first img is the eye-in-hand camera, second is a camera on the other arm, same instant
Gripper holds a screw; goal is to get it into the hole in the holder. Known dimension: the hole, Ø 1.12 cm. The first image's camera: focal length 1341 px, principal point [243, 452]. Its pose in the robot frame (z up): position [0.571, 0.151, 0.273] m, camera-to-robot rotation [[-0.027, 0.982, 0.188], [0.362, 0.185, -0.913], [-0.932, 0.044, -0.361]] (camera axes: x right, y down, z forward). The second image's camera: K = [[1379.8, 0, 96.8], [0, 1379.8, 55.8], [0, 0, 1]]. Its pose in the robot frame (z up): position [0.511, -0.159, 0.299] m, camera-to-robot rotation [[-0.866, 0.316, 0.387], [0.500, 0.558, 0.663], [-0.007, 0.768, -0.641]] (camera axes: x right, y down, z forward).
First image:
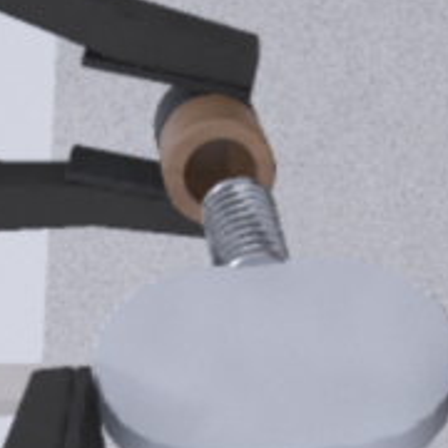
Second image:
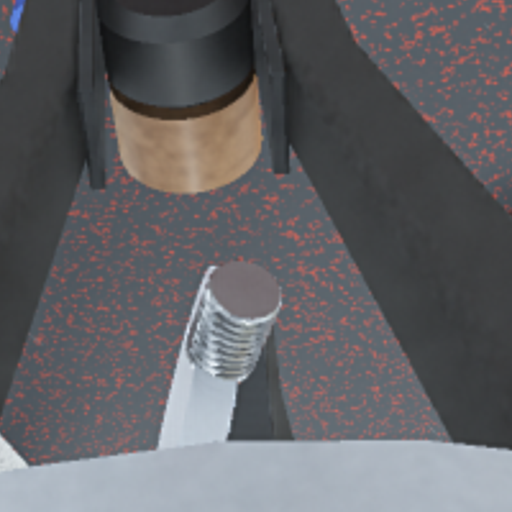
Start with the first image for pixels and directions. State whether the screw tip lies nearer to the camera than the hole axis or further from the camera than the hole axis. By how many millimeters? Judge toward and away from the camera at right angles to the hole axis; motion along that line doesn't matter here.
4.9 mm nearer
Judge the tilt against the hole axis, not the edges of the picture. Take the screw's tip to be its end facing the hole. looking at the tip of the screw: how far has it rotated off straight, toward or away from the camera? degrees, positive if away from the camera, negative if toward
-18.0°
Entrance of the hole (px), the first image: [220, 174]
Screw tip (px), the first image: [237, 205]
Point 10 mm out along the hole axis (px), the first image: [229, 200]
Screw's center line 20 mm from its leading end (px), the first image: [263, 312]
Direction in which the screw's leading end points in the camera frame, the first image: [-0.17, -0.77, 0.62]
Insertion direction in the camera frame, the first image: [-0.13, -0.54, 0.83]
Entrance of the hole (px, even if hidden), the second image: [190, 145]
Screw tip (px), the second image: [245, 289]
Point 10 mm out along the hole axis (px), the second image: [198, 206]
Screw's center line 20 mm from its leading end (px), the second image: [210, 375]
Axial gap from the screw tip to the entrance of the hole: 24.0 mm
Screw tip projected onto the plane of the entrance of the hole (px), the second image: [231, 150]
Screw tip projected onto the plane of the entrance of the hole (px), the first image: [216, 142]
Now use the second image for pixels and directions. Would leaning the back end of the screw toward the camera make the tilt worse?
No
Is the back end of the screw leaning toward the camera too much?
No
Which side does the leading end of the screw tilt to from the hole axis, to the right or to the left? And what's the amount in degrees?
17.1 degrees right
